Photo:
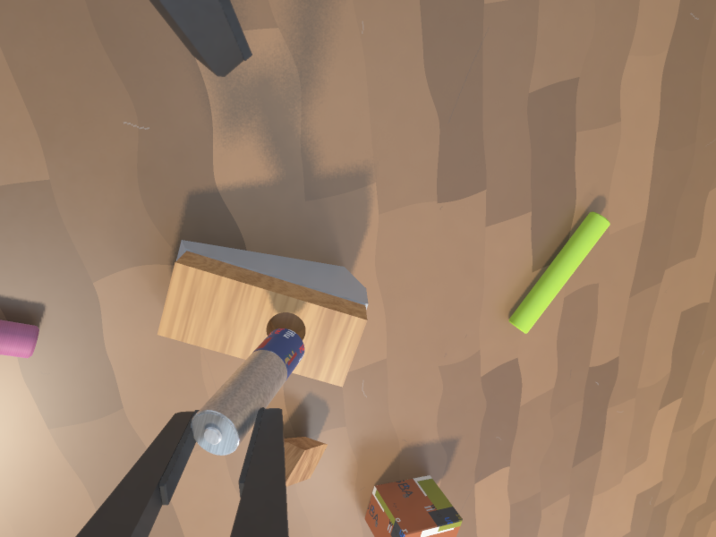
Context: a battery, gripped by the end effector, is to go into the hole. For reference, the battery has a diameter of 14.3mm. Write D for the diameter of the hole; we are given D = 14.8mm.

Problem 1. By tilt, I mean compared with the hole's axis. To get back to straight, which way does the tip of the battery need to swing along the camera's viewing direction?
Away from the camera

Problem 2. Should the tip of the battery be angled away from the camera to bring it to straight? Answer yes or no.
yes

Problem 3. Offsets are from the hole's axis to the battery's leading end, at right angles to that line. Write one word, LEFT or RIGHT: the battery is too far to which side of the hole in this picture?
RIGHT

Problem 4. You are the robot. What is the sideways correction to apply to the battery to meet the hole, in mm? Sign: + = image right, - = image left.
-1.3 mm

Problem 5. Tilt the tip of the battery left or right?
Left
